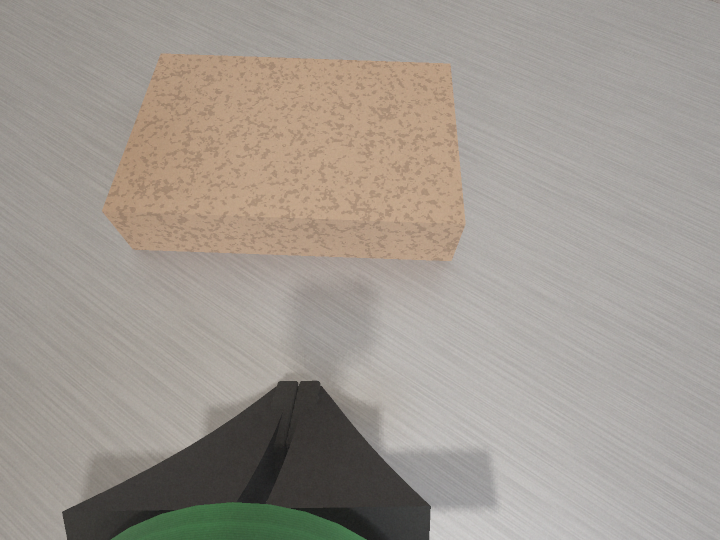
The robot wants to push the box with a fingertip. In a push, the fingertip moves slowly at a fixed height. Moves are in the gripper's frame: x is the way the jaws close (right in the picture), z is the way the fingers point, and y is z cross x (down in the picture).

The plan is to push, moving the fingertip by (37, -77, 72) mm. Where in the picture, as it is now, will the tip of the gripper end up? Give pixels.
(401, 145)

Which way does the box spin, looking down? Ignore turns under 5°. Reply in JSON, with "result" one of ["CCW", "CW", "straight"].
{"result": "CCW"}
